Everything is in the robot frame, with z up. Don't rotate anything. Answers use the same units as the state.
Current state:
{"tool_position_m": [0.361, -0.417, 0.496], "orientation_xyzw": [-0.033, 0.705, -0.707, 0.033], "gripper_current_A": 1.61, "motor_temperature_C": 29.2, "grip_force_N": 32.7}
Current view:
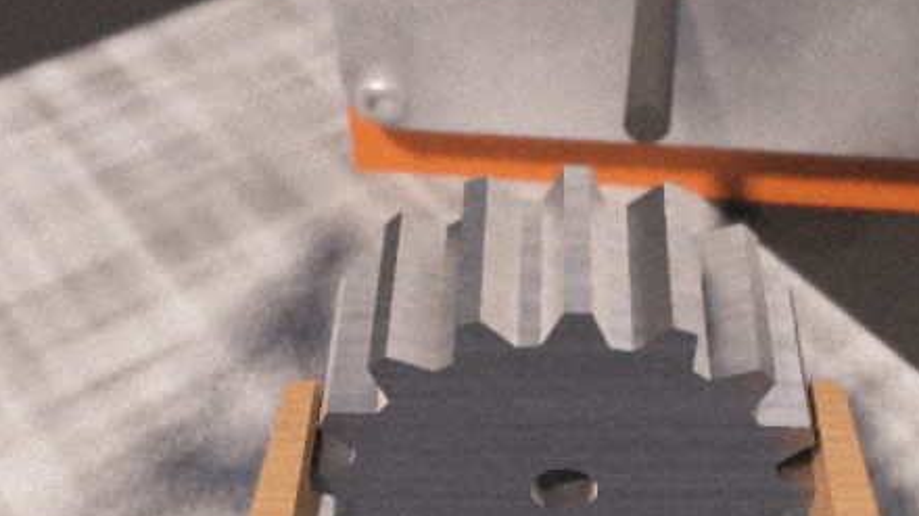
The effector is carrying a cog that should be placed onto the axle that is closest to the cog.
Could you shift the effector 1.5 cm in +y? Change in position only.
[0.000, 0.015, 0.000]

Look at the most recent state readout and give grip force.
32.7 N
